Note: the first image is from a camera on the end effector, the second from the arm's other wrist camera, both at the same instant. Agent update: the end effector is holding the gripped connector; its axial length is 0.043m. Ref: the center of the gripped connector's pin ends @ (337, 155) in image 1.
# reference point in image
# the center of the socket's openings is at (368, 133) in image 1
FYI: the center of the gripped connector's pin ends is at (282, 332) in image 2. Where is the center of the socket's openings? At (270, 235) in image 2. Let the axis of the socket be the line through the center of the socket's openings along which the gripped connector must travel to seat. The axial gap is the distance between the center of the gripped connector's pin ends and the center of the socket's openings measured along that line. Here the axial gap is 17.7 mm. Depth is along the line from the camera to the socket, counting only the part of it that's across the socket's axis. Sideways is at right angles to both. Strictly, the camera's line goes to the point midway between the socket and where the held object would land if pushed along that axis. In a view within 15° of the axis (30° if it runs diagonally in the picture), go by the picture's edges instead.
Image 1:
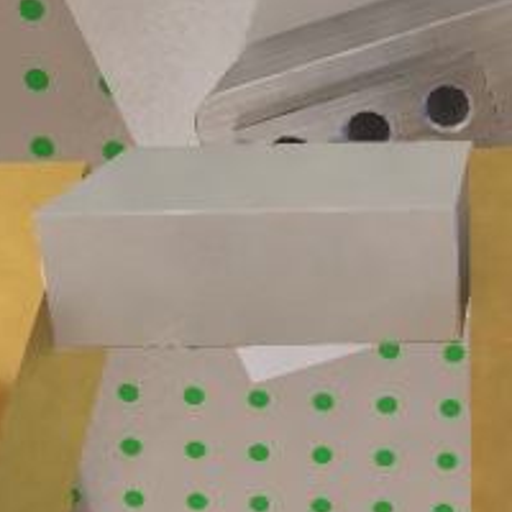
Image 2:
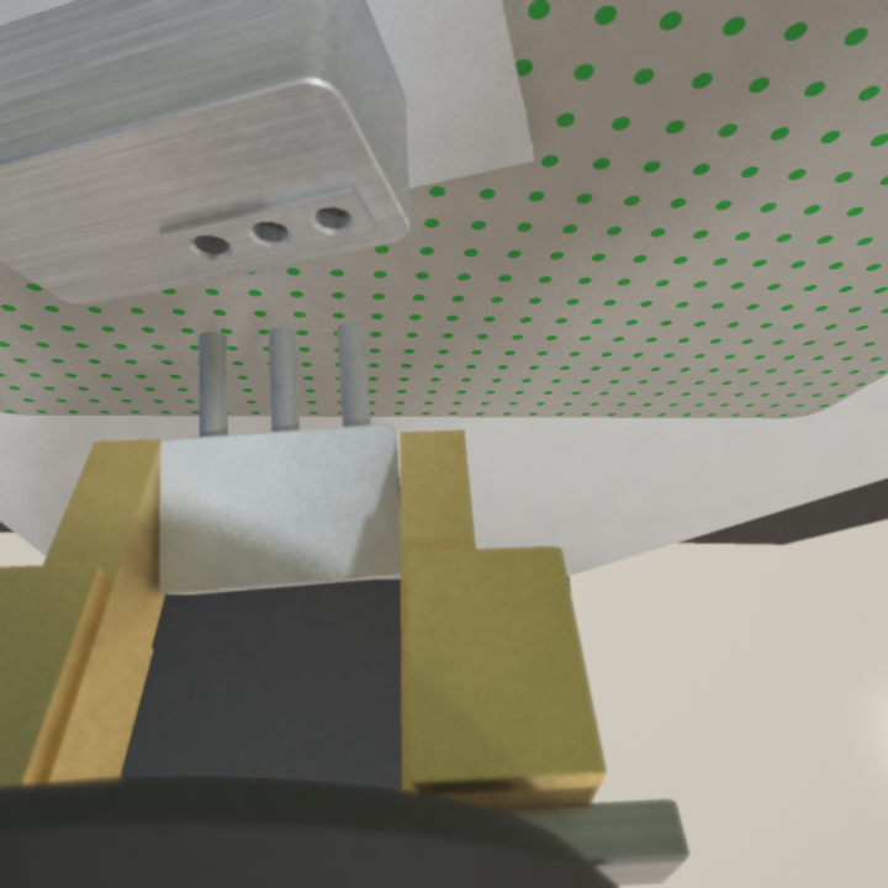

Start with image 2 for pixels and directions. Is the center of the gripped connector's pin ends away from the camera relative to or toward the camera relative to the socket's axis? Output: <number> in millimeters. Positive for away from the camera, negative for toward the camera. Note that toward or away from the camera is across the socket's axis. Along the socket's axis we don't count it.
3

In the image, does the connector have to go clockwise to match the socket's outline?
No.

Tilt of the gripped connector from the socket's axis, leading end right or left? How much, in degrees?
left, 4°

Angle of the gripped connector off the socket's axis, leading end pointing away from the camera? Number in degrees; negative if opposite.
-5

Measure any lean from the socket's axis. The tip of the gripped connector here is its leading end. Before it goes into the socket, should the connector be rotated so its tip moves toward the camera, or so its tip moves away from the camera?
It should be rotated so its tip moves away from the camera.

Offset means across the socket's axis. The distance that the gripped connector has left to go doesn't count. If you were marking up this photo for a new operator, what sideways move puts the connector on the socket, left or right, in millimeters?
Left, 3 mm

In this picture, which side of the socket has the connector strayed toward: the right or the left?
It has strayed toward the right.
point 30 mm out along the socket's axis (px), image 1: (342, 218)
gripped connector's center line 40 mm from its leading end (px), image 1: (259, 266)
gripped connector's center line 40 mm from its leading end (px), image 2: (290, 563)
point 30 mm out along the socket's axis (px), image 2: (264, 389)
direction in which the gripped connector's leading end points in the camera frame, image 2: [-0.08, -0.97, 0.22]
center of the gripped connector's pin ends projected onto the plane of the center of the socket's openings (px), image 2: (285, 246)
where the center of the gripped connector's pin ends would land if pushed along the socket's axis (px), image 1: (352, 111)

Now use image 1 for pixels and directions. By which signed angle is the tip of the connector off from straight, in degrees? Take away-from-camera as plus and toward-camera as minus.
+5°

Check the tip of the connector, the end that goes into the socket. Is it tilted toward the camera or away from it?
Away from it

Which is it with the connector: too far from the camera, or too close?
Too close to the camera, 2 mm.

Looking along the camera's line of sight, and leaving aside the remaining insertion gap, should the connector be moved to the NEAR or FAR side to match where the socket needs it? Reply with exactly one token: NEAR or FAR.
FAR
